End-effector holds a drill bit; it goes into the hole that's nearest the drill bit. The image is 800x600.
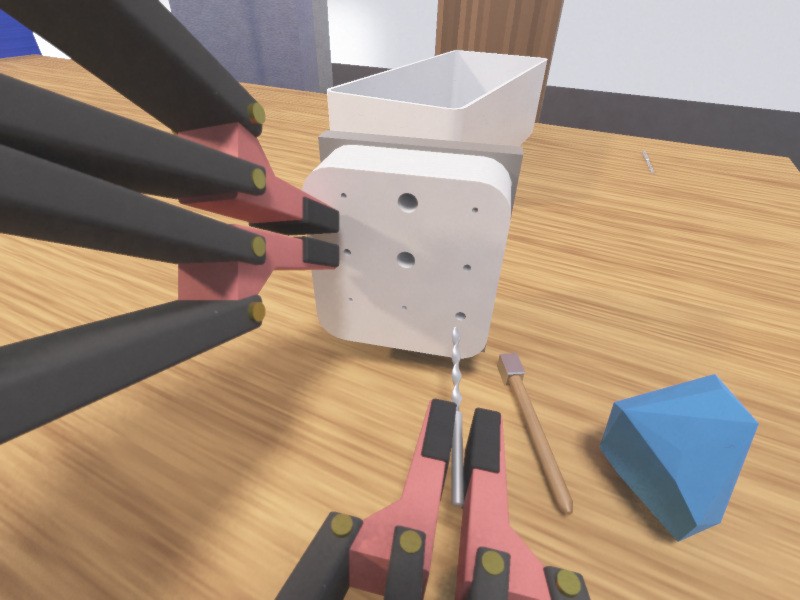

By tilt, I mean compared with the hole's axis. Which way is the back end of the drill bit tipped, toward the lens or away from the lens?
Away from the lens
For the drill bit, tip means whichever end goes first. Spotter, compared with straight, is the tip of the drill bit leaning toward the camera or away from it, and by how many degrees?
Toward the camera, 9°
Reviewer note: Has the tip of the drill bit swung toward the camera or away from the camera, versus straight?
The tip has swung 9° toward the camera.
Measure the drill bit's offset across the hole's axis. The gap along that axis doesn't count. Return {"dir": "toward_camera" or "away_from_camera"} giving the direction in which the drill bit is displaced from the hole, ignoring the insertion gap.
{"dir": "away_from_camera"}
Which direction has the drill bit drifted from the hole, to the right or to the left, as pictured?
It has drifted to the left.
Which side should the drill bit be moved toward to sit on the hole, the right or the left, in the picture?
right
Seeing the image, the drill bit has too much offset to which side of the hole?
The left
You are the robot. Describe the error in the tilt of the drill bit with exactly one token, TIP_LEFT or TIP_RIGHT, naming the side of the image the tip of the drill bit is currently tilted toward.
TIP_LEFT
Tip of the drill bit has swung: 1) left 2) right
1
